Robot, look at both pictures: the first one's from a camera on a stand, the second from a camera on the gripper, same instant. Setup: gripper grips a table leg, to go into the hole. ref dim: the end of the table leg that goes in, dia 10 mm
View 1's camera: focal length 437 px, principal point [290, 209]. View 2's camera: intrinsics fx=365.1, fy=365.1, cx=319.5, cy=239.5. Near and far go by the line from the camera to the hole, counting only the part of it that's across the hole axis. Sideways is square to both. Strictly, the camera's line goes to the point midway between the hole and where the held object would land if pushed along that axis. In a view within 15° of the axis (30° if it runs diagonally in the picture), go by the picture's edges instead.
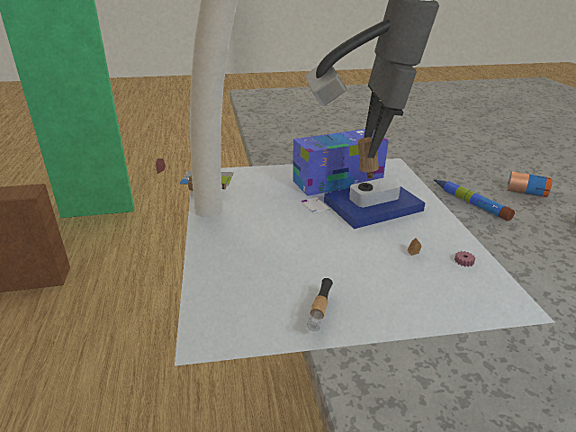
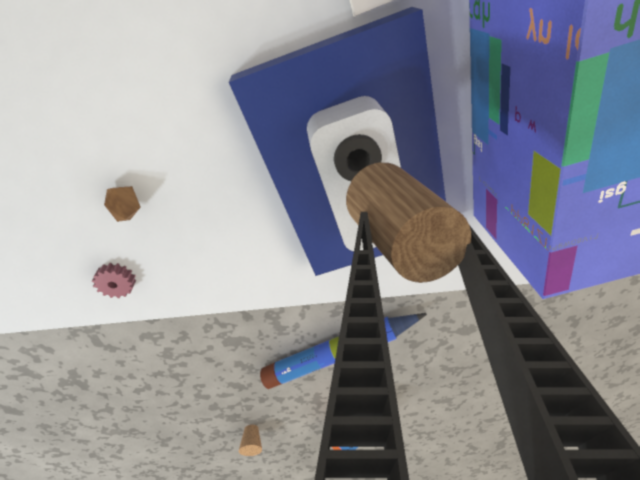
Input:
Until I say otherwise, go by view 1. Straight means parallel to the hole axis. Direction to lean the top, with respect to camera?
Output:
Toward the camera.
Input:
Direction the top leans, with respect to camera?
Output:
Away from the camera.
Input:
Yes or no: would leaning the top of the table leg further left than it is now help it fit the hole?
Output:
no
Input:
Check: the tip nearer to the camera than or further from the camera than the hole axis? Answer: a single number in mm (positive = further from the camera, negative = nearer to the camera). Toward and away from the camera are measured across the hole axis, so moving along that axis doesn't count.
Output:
4.0
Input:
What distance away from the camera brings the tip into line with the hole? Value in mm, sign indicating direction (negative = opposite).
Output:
-4.0
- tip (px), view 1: [370, 177]
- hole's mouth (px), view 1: [365, 185]
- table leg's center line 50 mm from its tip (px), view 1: [367, 146]
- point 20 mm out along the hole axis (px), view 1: [367, 173]
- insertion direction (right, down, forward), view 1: [-0.01, 0.87, 0.50]
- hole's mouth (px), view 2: [358, 160]
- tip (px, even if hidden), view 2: [367, 185]
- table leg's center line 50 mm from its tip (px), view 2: [417, 232]
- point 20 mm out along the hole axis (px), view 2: [367, 180]
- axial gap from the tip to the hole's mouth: 12.5 mm
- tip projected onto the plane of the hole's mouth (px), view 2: [362, 173]
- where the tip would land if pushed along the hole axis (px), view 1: [369, 185]
